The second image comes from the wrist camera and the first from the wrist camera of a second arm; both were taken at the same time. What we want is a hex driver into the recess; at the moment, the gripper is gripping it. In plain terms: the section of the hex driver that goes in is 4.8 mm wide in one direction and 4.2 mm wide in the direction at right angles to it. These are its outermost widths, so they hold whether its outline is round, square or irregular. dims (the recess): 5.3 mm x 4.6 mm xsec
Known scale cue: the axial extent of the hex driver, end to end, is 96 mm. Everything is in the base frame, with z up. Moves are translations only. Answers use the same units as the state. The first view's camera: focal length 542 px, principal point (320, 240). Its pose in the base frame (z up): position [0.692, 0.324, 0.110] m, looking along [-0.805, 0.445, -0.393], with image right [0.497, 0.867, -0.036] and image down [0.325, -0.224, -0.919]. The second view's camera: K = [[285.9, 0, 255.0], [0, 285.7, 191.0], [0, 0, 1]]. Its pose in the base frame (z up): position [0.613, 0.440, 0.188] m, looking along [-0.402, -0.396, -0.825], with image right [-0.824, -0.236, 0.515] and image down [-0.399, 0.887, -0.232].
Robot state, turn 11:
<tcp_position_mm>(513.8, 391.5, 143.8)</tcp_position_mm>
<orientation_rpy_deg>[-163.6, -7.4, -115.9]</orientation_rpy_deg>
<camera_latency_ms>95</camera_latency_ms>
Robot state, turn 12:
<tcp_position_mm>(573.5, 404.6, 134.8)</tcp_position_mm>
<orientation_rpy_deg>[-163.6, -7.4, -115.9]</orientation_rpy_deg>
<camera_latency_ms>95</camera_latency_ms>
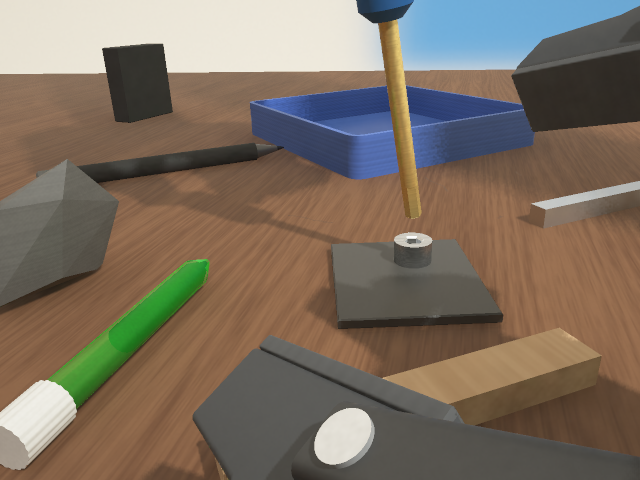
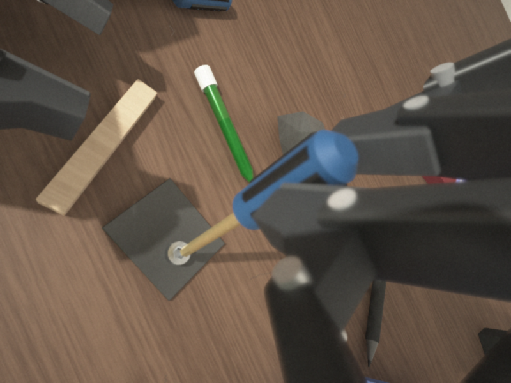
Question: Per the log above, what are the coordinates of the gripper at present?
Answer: (573.5, 404.6, 134.8)
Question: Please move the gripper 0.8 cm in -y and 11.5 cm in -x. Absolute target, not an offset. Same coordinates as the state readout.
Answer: (458.5, 396.6, 134.8)
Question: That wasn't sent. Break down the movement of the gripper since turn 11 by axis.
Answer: (59.7, 13.1, -9.0)
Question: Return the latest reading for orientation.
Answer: [-163.6, -7.4, -115.9]
